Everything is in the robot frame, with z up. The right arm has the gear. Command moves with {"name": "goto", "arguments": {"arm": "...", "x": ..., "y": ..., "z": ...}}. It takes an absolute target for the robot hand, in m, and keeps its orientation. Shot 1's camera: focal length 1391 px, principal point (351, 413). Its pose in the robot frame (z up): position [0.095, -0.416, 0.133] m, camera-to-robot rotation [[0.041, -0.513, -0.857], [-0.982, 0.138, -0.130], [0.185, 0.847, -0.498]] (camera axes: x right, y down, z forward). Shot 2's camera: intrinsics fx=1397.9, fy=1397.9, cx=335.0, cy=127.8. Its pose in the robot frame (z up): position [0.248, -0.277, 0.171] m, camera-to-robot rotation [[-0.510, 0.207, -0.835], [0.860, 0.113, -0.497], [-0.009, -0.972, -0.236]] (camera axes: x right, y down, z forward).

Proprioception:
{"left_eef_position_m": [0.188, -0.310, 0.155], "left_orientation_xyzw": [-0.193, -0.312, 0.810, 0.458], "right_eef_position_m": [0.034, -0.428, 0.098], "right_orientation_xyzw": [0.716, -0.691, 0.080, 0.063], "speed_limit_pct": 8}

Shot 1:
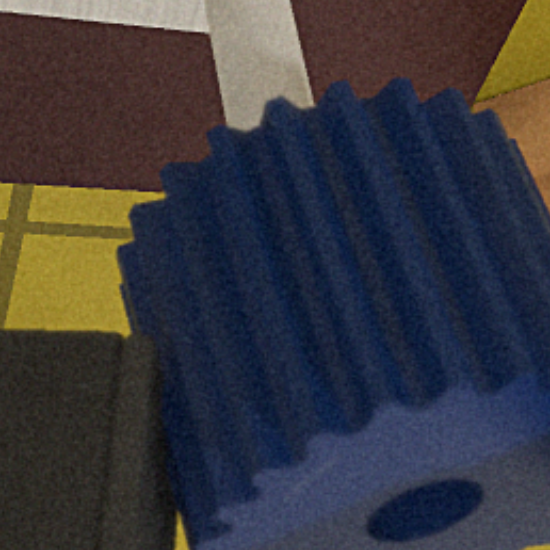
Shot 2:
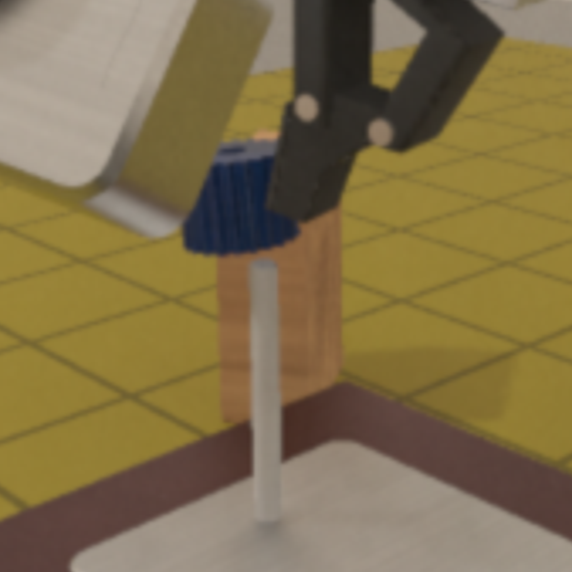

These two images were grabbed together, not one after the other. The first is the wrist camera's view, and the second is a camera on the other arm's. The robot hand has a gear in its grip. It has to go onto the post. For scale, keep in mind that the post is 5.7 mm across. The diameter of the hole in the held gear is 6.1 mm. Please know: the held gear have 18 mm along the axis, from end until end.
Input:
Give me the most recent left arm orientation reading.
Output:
[-0.193, -0.312, 0.810, 0.458]

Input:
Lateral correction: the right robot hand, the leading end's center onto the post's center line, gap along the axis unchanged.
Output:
{"name": "goto", "arguments": {"arm": "right", "x": 0.028, "y": -0.427, "z": 0.098}}

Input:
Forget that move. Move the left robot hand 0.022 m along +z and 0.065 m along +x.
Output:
{"name": "goto", "arguments": {"arm": "left", "x": 0.253, "y": -0.310, "z": 0.177}}
